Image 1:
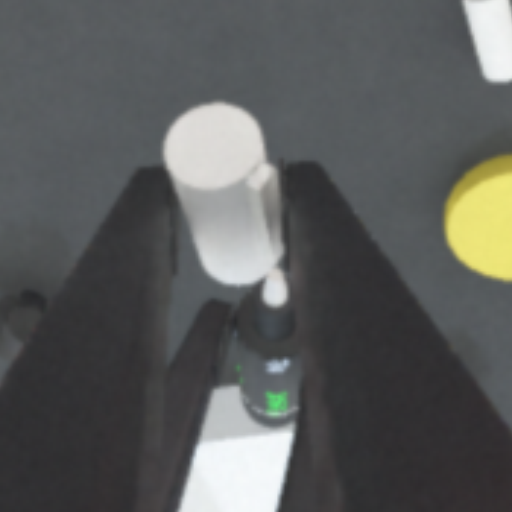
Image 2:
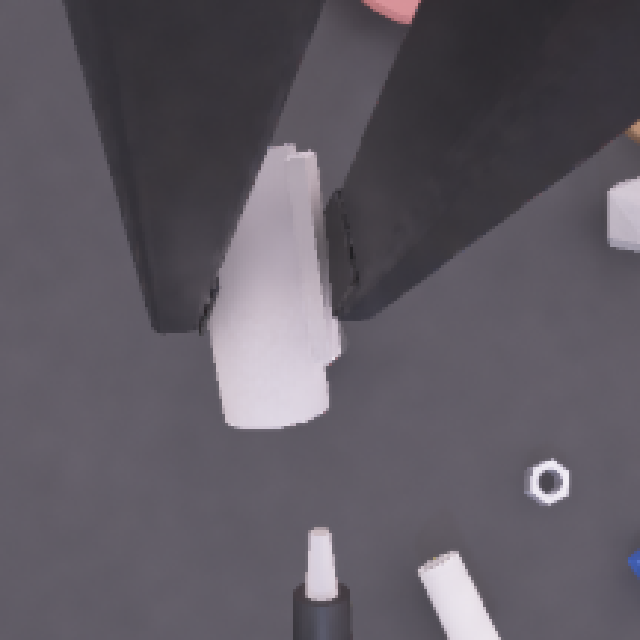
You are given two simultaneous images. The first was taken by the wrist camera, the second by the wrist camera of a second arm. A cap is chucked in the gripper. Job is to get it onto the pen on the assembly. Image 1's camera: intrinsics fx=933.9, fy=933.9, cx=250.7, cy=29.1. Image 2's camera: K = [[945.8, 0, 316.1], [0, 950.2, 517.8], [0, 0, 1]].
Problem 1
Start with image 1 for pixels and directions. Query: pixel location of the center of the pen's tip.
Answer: (275, 275)
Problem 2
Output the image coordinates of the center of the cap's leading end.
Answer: (240, 246)
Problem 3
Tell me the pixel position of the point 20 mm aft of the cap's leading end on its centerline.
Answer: (225, 190)
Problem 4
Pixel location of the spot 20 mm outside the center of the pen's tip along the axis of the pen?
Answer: (275, 233)
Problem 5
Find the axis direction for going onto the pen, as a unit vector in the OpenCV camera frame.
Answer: [0.02, 0.58, 0.81]
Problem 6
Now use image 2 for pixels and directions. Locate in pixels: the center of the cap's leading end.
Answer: (277, 412)
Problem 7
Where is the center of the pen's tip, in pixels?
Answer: (319, 531)
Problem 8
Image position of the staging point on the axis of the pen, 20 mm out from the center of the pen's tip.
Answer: (316, 403)
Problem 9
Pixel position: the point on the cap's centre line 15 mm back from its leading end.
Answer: (260, 304)
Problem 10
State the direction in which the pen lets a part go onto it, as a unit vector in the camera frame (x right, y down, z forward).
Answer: [0.03, 0.92, 0.40]
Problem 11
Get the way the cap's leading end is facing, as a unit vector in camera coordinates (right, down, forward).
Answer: [0.13, 0.92, 0.37]
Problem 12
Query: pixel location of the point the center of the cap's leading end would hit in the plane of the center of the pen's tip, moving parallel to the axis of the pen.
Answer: (283, 543)
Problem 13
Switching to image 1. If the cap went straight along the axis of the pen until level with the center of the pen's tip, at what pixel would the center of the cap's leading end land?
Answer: (243, 286)
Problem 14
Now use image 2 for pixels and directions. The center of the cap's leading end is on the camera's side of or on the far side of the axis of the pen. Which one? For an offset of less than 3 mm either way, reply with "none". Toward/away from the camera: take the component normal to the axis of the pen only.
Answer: Camera's side
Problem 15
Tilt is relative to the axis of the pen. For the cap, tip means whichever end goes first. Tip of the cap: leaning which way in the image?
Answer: Right
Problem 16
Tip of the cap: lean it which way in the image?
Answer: Left
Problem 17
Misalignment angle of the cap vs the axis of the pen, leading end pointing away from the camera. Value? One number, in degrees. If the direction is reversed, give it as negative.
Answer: -1.7
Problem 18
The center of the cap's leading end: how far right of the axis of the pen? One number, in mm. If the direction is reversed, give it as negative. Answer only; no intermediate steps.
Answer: -5.5
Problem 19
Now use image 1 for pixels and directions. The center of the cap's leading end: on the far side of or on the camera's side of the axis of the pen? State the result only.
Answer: Camera's side
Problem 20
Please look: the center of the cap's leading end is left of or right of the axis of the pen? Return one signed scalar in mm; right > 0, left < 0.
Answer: -6.3
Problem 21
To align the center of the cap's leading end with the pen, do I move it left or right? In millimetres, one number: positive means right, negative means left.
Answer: 6.3
